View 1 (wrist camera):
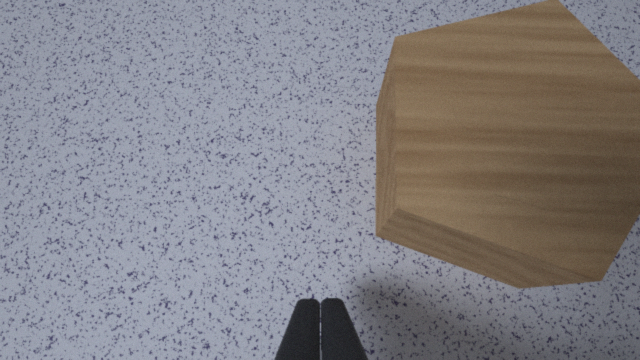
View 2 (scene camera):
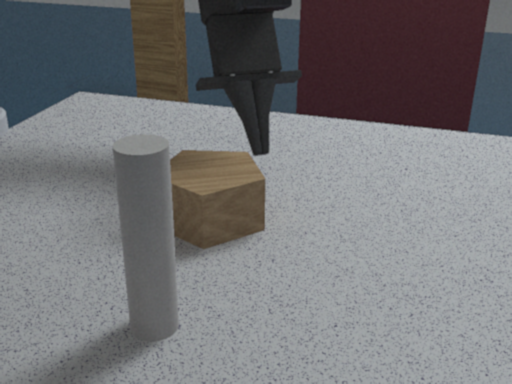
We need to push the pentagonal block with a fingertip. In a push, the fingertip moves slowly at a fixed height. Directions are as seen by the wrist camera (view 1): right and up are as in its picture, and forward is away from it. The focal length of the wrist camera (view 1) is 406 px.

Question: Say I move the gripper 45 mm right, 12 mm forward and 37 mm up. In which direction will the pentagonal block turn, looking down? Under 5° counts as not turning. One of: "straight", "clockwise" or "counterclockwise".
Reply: straight

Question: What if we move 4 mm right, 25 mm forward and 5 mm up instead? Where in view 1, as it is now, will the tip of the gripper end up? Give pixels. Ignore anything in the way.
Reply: (332, 271)

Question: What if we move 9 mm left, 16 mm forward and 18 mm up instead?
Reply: (291, 238)

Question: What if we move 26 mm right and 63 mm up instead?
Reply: (415, 85)
